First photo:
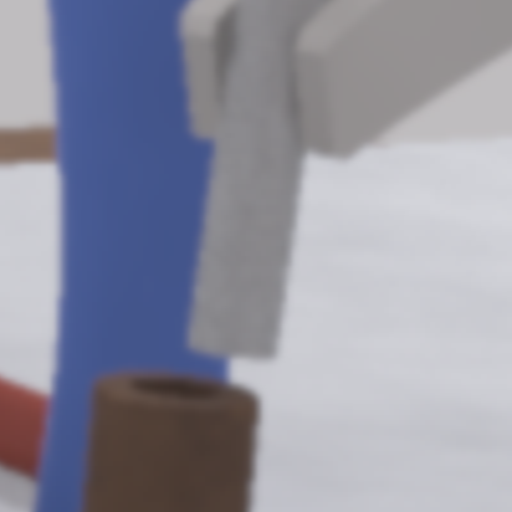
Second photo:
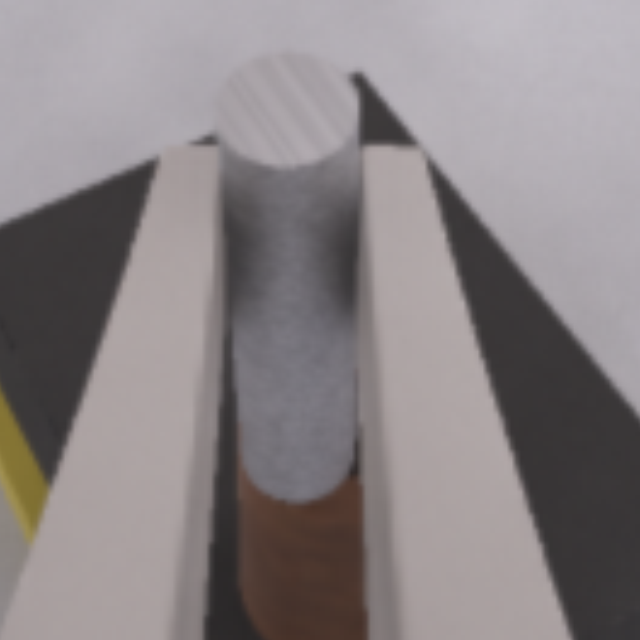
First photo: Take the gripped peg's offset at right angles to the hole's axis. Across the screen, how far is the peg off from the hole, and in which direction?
6 mm to the right
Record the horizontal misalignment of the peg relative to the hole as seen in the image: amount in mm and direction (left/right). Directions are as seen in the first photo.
6 mm right
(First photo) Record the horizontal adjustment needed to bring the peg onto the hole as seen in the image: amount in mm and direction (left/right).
6 mm left
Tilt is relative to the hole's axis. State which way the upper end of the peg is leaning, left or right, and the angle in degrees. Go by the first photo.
Right, 3 degrees
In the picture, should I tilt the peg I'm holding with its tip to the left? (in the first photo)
No
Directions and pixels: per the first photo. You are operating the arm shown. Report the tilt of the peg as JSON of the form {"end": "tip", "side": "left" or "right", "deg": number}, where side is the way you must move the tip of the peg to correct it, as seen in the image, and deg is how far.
{"end": "tip", "side": "right", "deg": 3}
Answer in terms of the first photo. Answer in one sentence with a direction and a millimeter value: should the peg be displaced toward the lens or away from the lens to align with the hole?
It should be displaced 2 mm toward the lens.
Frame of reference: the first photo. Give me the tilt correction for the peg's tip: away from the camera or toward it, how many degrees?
Away from the camera, 2°
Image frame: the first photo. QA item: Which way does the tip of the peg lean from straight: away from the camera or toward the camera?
The tip leans 2° toward the camera.
